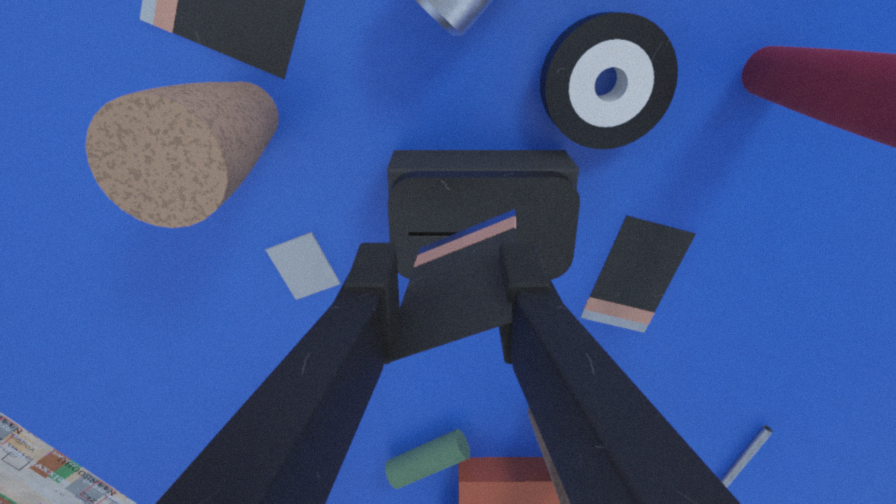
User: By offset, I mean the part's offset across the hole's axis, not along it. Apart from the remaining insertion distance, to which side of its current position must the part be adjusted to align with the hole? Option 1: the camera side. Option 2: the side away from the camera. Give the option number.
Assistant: 2
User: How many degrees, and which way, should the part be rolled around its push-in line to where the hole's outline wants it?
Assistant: 28° clockwise.
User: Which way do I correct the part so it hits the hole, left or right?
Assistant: left
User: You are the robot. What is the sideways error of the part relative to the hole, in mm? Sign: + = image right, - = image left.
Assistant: +3.4 mm
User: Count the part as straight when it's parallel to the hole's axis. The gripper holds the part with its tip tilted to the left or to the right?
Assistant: The tip is tilted to the right.
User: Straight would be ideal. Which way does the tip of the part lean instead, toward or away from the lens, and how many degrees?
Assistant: Toward the lens, 4°
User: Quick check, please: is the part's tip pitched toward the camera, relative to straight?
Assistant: Yes
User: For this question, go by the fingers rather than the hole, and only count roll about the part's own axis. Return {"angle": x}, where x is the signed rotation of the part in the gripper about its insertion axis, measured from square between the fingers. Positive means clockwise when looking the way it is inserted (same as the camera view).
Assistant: {"angle": -28}
